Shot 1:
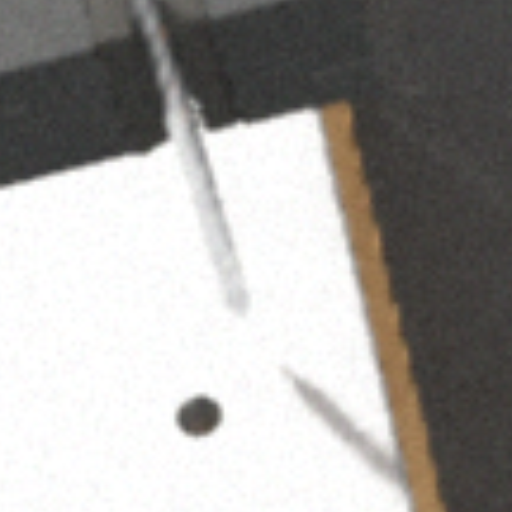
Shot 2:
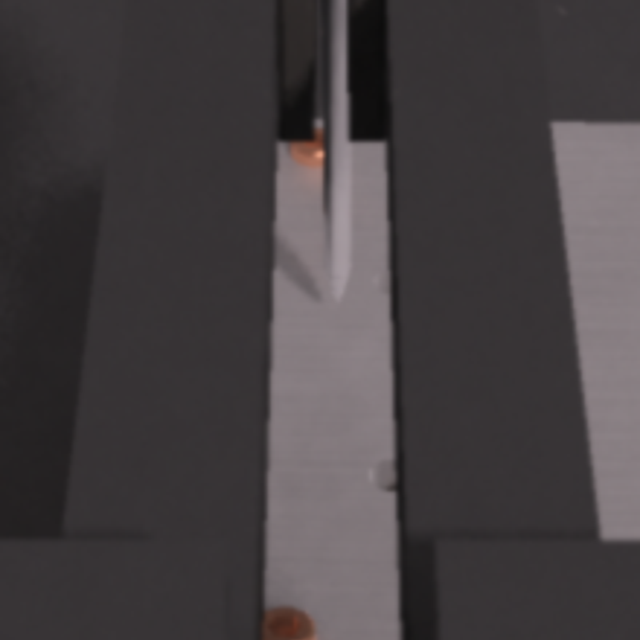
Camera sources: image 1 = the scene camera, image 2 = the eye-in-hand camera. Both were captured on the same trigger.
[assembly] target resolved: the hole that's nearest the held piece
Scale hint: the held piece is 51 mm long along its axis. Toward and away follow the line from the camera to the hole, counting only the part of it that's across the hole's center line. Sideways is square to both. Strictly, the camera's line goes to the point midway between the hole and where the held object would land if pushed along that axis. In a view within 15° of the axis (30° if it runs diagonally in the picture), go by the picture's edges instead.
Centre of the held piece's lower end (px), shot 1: x=244, y=320
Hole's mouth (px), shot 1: x=199, y=416
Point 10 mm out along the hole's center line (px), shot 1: x=174, y=349
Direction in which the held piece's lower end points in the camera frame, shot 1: [-0.04, 0.42, 0.91]
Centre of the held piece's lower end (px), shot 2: x=338, y=300
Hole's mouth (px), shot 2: x=396, y=281
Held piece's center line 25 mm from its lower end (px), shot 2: x=334, y=16
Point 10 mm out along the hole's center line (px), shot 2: x=398, y=177
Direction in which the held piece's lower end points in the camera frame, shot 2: [0.01, 0.89, 0.46]
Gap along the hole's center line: 2.1 mm
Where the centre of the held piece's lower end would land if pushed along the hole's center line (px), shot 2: x=338, y=322
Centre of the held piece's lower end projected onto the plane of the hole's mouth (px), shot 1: x=248, y=335

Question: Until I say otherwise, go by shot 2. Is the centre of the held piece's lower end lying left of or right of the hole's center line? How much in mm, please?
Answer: Left, 4.5 mm

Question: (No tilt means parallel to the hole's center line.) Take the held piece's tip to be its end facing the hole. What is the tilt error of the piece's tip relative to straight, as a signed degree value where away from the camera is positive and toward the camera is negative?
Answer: -2°

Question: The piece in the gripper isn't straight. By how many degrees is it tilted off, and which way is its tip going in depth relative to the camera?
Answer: 2°, tip toward the camera

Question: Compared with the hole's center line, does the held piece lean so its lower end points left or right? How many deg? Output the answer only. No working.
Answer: Right, 1°

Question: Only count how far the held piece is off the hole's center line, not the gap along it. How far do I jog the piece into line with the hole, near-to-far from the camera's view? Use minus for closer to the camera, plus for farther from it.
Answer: +5.1 mm

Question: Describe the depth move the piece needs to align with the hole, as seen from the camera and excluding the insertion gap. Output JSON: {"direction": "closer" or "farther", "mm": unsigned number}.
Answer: {"direction": "farther", "mm": 5.1}

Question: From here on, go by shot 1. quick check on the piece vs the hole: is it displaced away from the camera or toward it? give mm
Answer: away from the camera, 4.7 mm
